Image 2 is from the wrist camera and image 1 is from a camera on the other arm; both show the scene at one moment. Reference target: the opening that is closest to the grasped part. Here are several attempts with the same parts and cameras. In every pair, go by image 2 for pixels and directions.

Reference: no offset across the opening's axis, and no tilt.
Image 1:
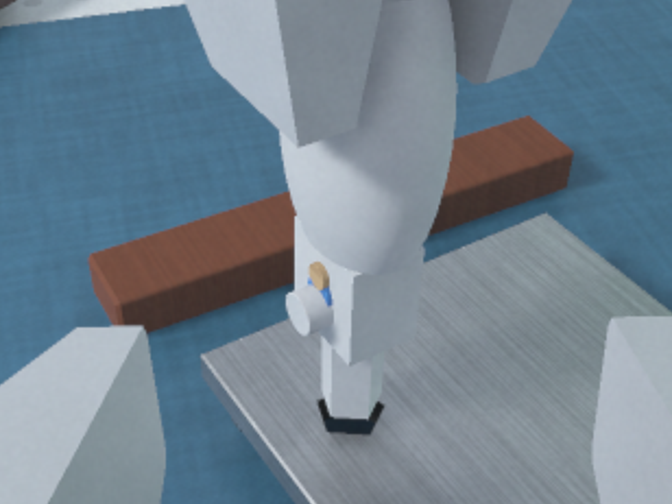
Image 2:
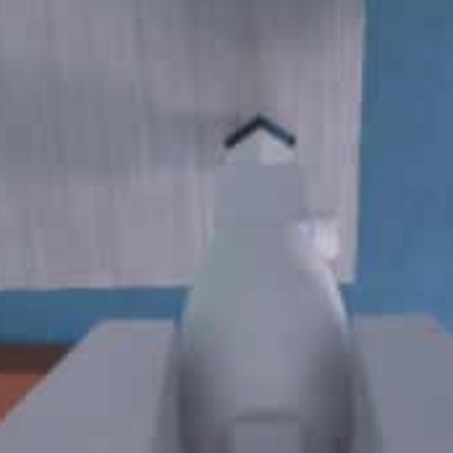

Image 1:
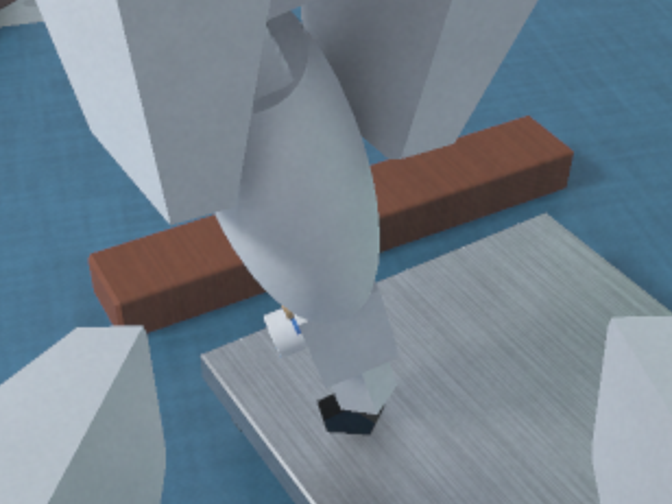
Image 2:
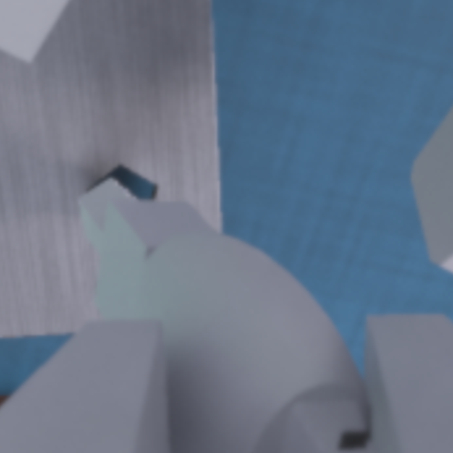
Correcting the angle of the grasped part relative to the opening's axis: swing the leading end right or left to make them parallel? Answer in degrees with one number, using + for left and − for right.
-17.2
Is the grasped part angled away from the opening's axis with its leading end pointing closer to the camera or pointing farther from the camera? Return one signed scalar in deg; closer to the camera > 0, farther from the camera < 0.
-6.6
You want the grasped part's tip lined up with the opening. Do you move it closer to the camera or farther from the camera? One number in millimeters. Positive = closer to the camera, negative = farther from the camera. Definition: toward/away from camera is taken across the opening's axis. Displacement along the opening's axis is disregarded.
-0.2
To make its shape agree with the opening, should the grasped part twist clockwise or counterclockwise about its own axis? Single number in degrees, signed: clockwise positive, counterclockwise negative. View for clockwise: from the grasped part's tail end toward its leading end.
-13.6
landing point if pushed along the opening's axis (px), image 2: (107, 196)

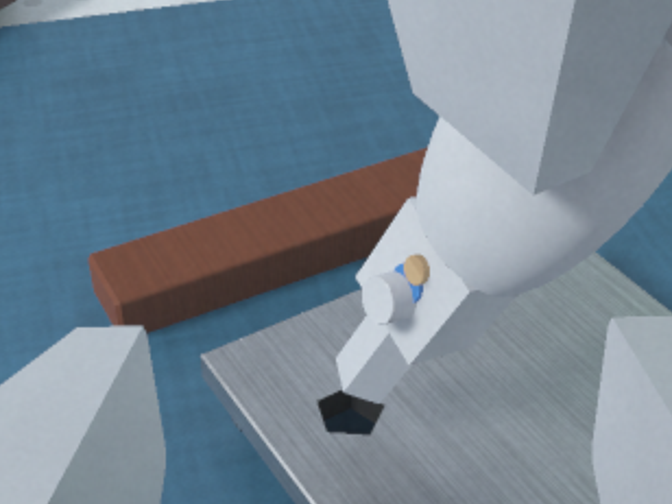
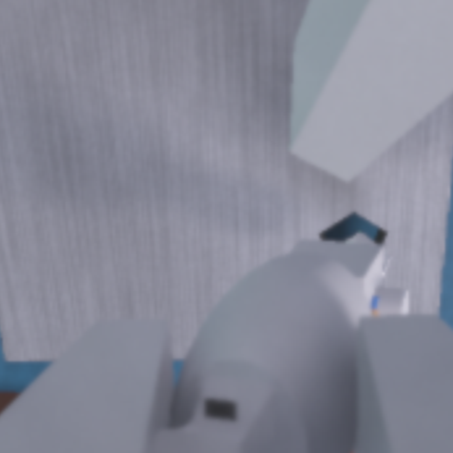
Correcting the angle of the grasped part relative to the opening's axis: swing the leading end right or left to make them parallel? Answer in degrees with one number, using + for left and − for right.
11.0
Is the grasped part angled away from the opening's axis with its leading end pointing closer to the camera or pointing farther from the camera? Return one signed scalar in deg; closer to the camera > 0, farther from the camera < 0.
-20.6
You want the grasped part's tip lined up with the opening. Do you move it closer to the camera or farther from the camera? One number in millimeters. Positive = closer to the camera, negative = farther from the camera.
-2.8
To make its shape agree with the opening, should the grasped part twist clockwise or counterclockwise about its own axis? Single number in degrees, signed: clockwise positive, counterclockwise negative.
0.0
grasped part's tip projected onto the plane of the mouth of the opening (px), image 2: (355, 225)
